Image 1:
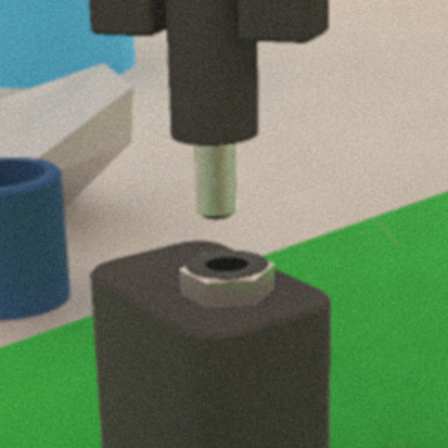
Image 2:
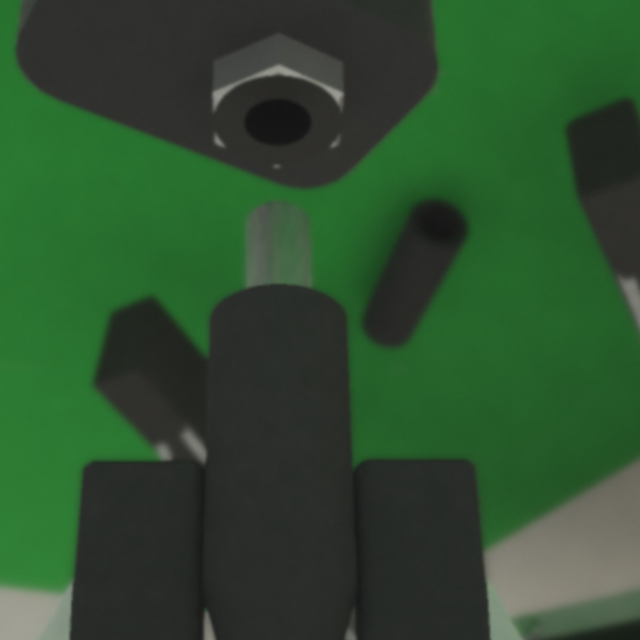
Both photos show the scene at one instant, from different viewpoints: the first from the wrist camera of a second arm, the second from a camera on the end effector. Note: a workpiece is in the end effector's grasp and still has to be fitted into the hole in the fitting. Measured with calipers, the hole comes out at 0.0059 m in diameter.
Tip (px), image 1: (216, 215)
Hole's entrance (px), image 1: (226, 264)
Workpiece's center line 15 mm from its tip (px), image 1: (213, 103)
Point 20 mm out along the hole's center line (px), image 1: (223, 120)
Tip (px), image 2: (278, 214)
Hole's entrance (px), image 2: (277, 122)
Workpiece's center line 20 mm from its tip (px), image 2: (278, 420)
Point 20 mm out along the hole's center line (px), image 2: (278, 315)
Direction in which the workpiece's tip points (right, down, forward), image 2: [0.00, -0.89, 0.45]
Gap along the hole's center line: 7.9 mm
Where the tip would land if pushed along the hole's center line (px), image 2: (277, 143)
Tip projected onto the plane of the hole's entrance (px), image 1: (218, 271)
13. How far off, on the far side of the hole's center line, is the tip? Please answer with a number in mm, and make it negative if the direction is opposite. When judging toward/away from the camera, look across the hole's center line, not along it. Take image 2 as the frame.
2.8
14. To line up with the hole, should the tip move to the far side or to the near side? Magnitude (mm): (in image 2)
Near side, 2.8 mm
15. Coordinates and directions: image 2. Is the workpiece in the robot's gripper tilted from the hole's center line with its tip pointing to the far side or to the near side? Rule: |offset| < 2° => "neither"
neither
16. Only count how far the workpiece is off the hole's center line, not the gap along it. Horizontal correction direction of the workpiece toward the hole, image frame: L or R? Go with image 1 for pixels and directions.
R
